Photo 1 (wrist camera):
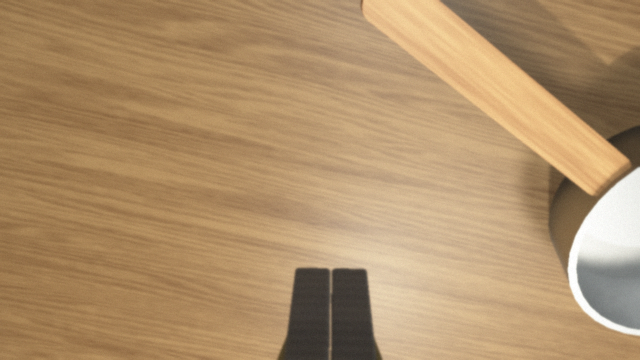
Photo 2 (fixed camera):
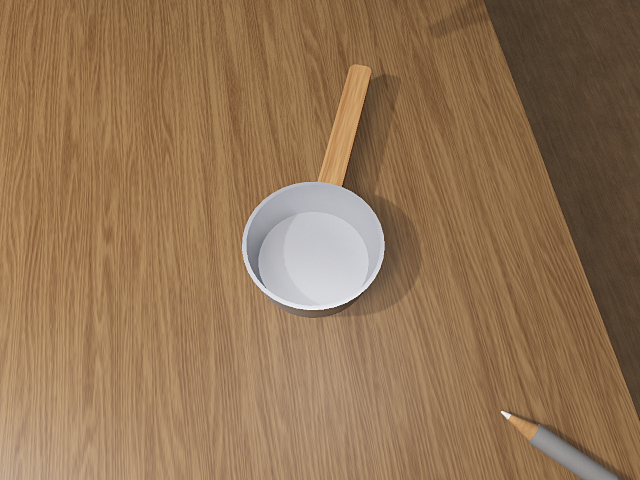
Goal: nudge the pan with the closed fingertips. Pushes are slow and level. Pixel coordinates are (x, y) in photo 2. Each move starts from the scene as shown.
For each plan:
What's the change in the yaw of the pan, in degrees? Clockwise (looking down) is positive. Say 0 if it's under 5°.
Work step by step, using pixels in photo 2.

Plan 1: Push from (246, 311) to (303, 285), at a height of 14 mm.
Center of mass: (317, 240)
Looking along the push, its line passes 32 mm right of the center of mass.
Pushing on the right turns it counterclockwise.
Answer: -13

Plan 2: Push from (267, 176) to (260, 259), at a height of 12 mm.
Center of mass: (317, 240)
Looking along the push, its line passes 49 mm right of the center of mass.
Pushing on the right turns it counterclockwise.
Answer: -33

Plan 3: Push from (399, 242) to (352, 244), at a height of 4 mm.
Center of mass: (317, 240)
The line of the push goes through the center of mass.
That leaves almost no lever to turn it.
Answer: 0
